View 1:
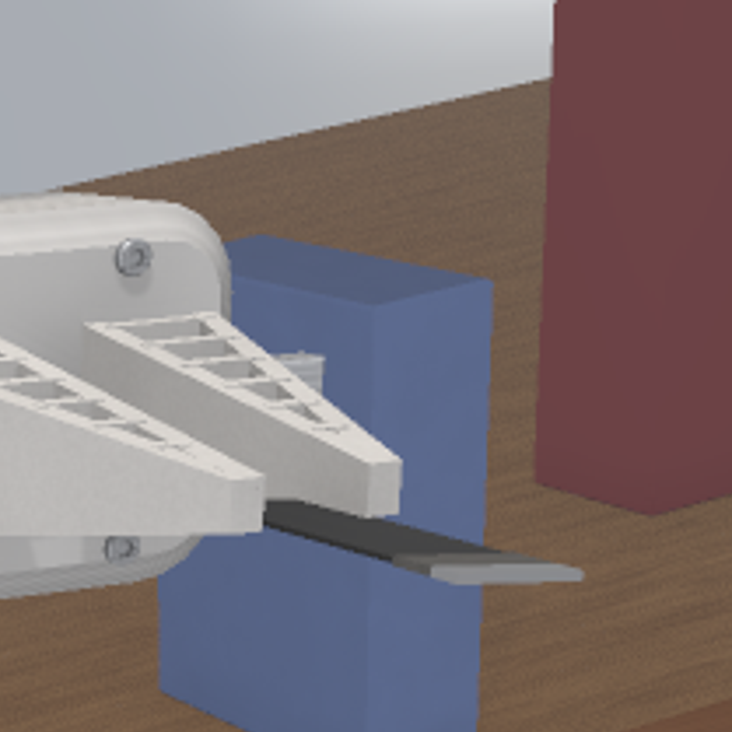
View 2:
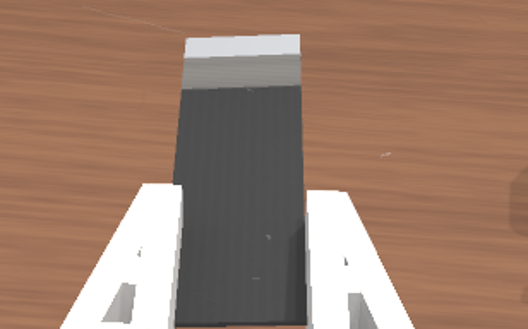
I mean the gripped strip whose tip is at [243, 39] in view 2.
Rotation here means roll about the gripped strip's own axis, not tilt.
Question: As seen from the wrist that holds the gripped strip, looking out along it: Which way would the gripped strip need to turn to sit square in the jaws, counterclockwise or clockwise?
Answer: clockwise

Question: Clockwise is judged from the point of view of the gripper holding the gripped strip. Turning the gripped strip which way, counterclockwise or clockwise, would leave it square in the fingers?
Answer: clockwise

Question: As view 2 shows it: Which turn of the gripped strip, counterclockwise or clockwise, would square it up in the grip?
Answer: clockwise

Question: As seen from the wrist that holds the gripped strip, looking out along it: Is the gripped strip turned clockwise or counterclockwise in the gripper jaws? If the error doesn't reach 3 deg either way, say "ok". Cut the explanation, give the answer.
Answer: counterclockwise

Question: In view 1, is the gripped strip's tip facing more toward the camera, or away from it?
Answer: toward
